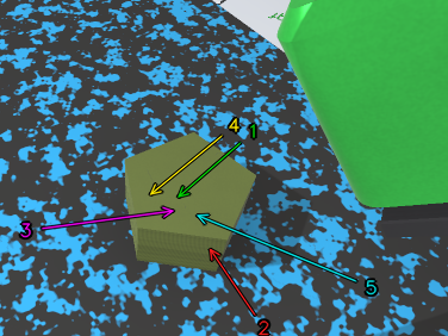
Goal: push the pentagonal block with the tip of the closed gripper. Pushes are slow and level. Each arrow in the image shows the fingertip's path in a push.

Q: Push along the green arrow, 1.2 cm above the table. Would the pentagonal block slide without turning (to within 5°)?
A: No.
